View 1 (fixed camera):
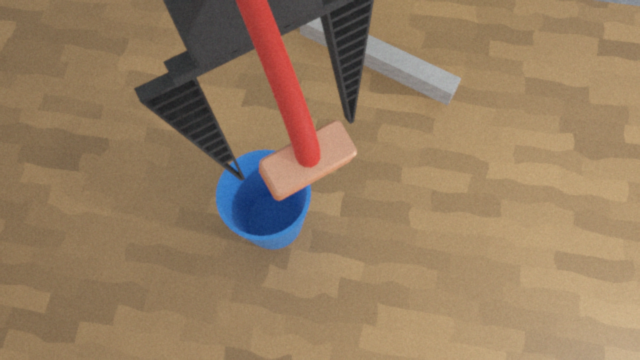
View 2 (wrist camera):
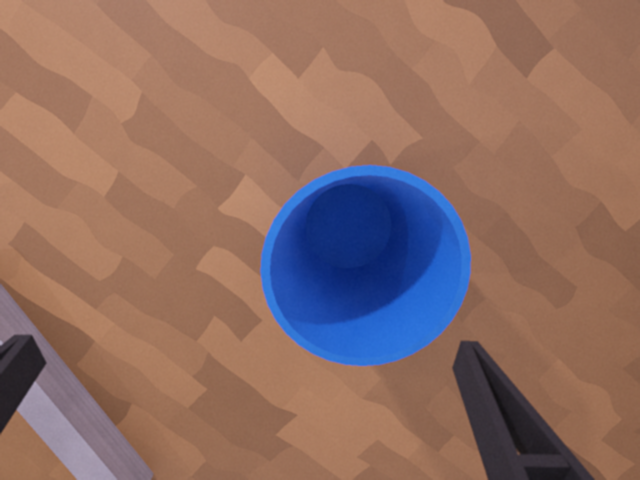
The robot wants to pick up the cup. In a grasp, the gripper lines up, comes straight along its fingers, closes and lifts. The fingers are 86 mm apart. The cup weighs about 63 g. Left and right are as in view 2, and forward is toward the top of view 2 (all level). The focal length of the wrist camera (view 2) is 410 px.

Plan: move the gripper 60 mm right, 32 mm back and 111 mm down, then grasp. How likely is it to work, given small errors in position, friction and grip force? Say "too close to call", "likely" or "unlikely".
unlikely

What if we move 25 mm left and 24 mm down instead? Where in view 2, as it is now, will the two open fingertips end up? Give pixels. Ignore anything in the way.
(2, 303) and (330, 308)

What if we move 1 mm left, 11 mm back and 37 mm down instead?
(121, 319) and (408, 323)
